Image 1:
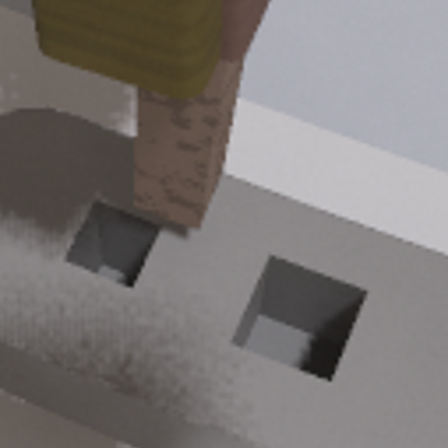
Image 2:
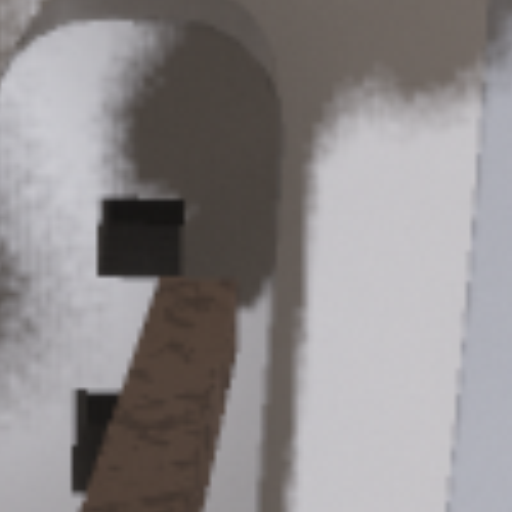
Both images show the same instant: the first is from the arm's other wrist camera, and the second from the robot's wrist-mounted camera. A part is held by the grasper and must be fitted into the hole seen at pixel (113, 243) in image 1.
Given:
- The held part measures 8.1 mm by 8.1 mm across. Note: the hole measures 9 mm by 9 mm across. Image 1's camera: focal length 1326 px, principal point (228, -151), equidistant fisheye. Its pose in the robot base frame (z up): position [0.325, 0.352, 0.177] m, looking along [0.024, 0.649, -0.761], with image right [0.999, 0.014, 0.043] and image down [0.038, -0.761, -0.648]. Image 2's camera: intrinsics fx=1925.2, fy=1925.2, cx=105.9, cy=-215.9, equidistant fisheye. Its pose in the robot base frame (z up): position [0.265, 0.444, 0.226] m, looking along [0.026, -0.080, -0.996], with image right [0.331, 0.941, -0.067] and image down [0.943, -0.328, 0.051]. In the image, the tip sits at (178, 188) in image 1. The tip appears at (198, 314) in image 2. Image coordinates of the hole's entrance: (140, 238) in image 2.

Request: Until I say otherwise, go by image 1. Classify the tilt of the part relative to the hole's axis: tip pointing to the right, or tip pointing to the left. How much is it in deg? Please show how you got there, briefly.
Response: Tip at (178, 188)
20 mm back along its center line: (186, 122)
If it were straight, that would be at (180, 106)
The difference has a component of 4.7 px to the right
At about 9.66 px/mm, that's 4.7 / 9.66 = 0.5 mm
Its rear end leans asin(0.5 / 20) = 1° that way, so its tip points to the left
=> 1° left

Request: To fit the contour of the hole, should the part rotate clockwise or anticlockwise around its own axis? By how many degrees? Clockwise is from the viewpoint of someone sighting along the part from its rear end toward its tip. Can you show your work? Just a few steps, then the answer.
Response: Across its tip, its midline runs from (146, 176) to (210, 200)
Matched to the hole, that would run from (146, 174) to (210, 201)
So it's rolled about 2° anticlockwise
=> 2° clockwise

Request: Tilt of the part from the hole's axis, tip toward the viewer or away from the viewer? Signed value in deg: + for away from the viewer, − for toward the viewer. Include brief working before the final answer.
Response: Tip at (178, 188)
20 mm back along its center line: (186, 122)
If it were straight, that would be at (180, 106)
The difference has a component of 16.0 px toward the viewer
At about 8.35 px/mm, that's 16.0 / 8.35 = 1.9 mm
Its rear end leans asin(1.9 / 20) = 5° that way, so its tip points away from the viewer
=> 5

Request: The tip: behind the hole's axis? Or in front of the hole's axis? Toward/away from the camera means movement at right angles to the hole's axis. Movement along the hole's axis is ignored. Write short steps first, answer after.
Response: Image 1: tip at (178, 188), hole at (113, 243)
Image 2: tip at (198, 314), hole at (140, 238)
Let g be the gap along the axis, d the offset away from image 1's camera, and s the offset to the right in image 1
s ≈ 7.9 mm
In image 1 it looks 5.9 mm out along the axis: 0.4 g + 0.92 d - 0.06 s = 5.9
In image 2 it looks 6.7 mm out along the axis: 0.29 g - 0.52 d + 0.81 s = 6.7
Solving: g = 7.6 mm, d = 3.6 mm
=> behind

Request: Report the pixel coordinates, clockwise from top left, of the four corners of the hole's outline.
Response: (95, 199), (162, 226), (132, 288), (63, 260)

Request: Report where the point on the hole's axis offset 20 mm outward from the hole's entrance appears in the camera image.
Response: (107, 171)

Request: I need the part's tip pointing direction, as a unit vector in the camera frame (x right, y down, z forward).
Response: [-0.07, 0.57, 0.82]

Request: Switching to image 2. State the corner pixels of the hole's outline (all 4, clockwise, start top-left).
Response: (99, 196), (184, 200), (180, 281), (96, 276)

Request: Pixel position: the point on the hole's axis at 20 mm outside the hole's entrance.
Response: (129, 296)

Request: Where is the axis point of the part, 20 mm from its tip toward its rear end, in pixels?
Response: (177, 393)

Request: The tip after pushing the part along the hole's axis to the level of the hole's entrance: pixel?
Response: (199, 291)

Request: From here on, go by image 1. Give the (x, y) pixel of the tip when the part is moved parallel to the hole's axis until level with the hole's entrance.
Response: (177, 215)
